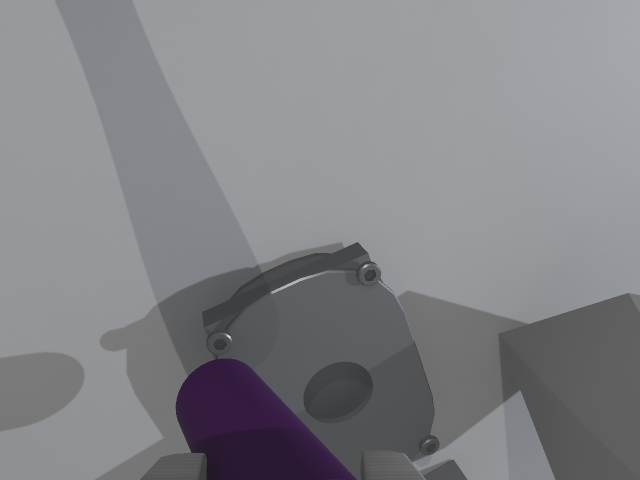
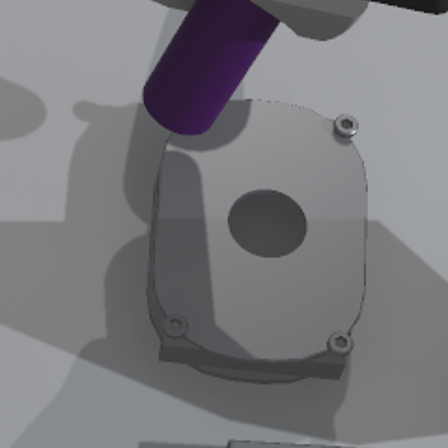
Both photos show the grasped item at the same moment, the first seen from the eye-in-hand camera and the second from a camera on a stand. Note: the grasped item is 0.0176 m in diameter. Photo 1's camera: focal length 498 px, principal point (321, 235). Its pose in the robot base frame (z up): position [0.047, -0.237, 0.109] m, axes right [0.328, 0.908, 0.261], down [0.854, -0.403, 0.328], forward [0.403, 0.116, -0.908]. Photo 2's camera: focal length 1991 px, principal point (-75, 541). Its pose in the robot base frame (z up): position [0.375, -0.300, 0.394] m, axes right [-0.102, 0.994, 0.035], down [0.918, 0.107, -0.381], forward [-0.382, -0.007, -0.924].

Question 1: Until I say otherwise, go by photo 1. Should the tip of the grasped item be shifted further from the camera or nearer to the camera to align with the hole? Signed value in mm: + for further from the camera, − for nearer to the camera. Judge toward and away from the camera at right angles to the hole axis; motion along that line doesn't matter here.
+18.2
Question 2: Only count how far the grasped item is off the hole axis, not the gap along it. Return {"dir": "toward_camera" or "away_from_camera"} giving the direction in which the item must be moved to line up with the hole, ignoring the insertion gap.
{"dir": "away_from_camera"}
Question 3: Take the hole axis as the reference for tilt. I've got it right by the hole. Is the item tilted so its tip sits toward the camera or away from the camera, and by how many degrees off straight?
Tip away from the camera, 10°
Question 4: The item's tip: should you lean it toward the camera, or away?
toward
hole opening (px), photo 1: (338, 393)
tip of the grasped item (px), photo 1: (220, 400)
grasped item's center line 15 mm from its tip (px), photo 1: (241, 433)
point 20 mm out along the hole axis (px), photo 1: (366, 451)
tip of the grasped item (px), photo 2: (178, 104)
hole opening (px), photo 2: (267, 223)
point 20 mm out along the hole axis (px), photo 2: (285, 174)
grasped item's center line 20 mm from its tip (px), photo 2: (216, 43)
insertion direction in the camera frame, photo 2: [-0.03, 0.38, 0.92]
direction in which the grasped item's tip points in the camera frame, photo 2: [-0.30, 0.47, 0.83]
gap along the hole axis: 11.3 mm
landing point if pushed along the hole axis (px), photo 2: (171, 133)
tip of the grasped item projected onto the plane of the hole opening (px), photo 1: (216, 369)
